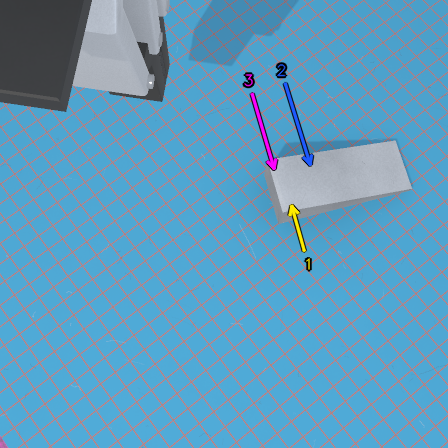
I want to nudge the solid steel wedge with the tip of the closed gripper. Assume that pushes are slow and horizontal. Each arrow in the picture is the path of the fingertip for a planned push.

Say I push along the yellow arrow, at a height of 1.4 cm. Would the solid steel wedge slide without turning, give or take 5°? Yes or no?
No
